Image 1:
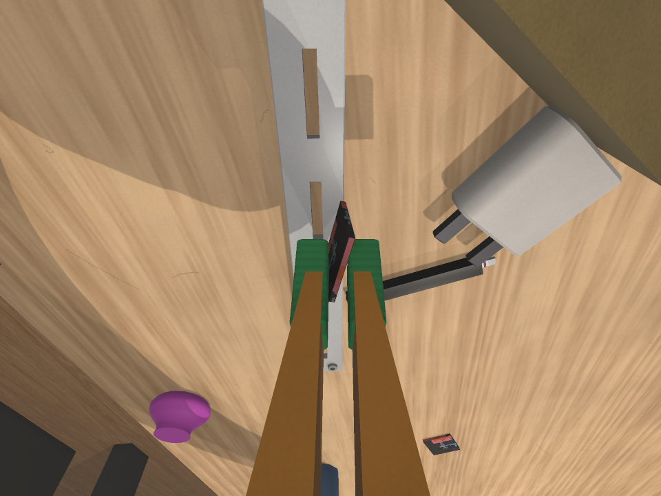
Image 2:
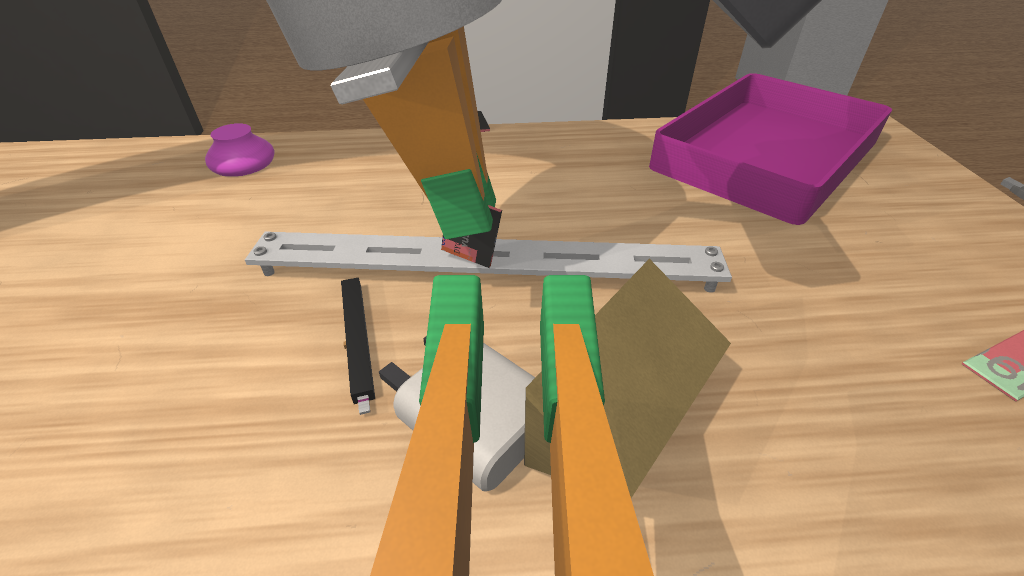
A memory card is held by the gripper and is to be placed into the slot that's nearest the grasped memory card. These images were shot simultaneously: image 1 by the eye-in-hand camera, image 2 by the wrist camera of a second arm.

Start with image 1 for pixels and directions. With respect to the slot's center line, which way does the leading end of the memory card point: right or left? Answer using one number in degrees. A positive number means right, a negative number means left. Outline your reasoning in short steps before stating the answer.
Leading end at [334, 229]
30 mm back along its center line: [340, 268]
If it were straight, that would be at [336, 282]
The difference has a component of 3.8 px right
At about 3.13 px/mm, that's 3.8 / 3.13 = 1.2 mm
Its rear end leans asin(1.2 / 30) = 2° that way, so its leading end points left
Answer: -2
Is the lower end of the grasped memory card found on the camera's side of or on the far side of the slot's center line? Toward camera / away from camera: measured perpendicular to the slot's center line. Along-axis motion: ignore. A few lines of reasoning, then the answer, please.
Image 1: leading end at [334, 229], slot at [316, 212]
Image 2: leading end at [465, 258], slot at [481, 253]
Let g be the gap along the axis, d the offset away from image 1's camera, and s the offset to the right in image 1
s ≈ 7.1 mm
In image 1 it looks 6.3 mm out along the axis: 0.53 g + 0.85 d - 0.04 s = 6.3
In image 2 it looks -1.7 mm out along the axis: 0.79 g + 0.1 d - 0.61 s = -1.7
Solving: g = 2.6 mm, d = 6.2 mm
Answer: far side
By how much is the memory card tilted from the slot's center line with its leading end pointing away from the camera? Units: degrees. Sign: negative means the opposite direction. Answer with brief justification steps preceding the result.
If it were straight, the memory card would be seen about 35° from end-on
It's seen about 24° from end-on
Its rear end leans 35 - 24 = 11° towards the camera, so its leading end points away from the camera
Answer: 11
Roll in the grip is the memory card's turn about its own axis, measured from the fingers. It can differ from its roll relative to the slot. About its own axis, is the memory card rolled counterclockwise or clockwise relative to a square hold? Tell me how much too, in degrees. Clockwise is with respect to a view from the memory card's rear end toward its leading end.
15° clockwise
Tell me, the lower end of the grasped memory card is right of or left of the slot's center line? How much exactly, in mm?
7.1 mm right
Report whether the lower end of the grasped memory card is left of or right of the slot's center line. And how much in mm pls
7.1 mm right
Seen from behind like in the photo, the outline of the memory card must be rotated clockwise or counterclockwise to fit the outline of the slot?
counterclockwise
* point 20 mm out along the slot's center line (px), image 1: [315, 243]
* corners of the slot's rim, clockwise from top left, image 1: [309, 181], [321, 181], [323, 239], [312, 239]
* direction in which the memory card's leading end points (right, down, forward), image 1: [-0.07, -0.46, 0.89]
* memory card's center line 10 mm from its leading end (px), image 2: [468, 241]
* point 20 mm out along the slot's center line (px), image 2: [479, 217]
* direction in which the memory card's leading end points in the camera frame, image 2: [-0.18, 0.69, 0.70]
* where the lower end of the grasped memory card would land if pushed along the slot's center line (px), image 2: [466, 262]
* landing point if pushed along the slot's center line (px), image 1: [334, 225]
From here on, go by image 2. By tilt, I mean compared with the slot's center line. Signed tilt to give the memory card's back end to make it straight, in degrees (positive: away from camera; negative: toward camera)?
+4°
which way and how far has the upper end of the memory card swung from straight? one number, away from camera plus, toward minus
-4°
